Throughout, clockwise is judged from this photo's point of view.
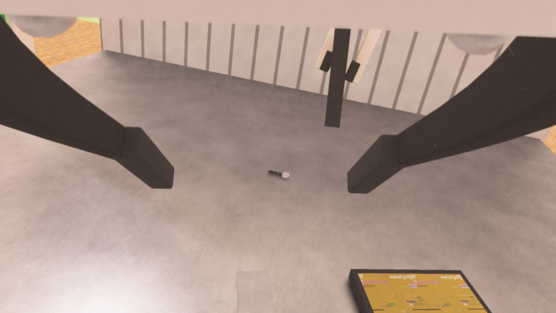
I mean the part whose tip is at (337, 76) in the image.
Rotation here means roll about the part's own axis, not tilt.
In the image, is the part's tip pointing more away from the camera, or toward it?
Toward
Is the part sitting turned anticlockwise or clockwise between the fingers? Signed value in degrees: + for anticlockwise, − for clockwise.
+17
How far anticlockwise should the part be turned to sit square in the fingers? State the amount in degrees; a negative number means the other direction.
-17
